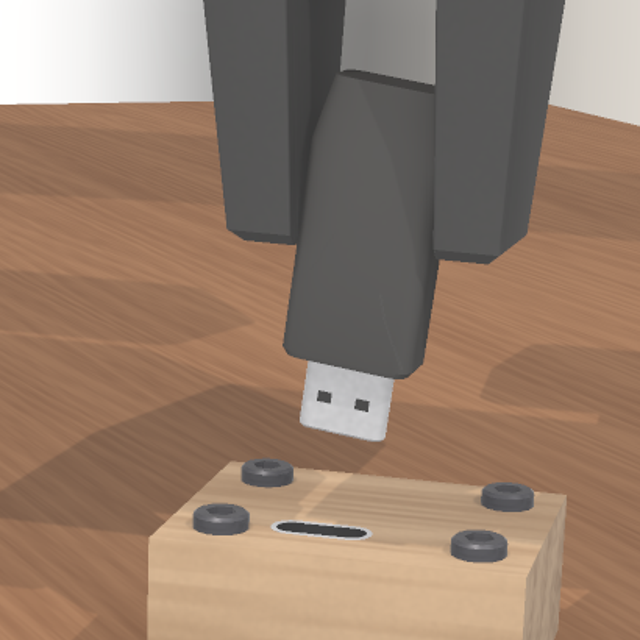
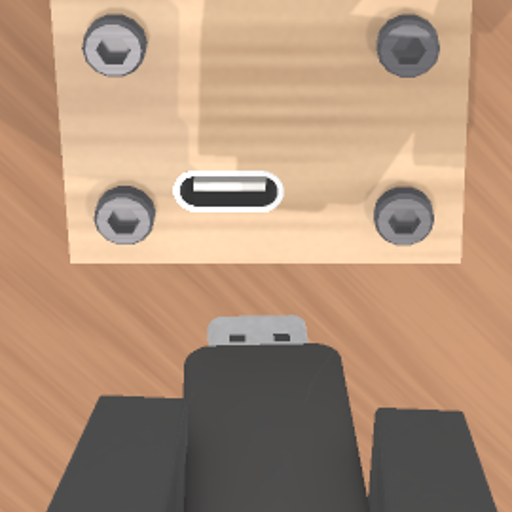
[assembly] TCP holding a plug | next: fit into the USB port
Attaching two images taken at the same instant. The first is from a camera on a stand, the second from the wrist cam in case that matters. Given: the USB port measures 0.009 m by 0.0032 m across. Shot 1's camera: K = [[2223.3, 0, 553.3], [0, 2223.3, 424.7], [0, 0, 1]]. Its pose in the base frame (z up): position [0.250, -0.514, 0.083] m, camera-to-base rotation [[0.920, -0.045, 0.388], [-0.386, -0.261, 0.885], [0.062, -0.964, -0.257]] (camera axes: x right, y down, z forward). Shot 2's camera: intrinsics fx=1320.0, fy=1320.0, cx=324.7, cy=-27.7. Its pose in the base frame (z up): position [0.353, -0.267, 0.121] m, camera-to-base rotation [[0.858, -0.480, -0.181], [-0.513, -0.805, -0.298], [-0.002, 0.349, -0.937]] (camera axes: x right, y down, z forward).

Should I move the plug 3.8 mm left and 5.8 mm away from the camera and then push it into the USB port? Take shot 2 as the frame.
Not yet. That move goes the wrong way. Swing the plug's rear end 6° left, pivoting on its tip. Turn it 3° counterclockwise, as seen from its rear end. Move the plug 3.8 mm left and 5.8 mm toward the camera. Then slide it straight in.
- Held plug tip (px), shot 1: [341, 431]
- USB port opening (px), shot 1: [321, 530]
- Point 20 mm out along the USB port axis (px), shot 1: [328, 331]
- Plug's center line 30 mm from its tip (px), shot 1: [389, 116]
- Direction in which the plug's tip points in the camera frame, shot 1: [-0.17, 0.95, 0.28]
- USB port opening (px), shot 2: [228, 191]
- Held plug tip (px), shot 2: [256, 326]
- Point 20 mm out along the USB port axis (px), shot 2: [210, 321]
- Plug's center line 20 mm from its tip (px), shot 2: [273, 497]
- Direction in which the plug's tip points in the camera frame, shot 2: [-0.11, -0.35, 0.93]
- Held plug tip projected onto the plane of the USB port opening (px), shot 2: [263, 249]
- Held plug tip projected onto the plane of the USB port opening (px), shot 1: [337, 552]
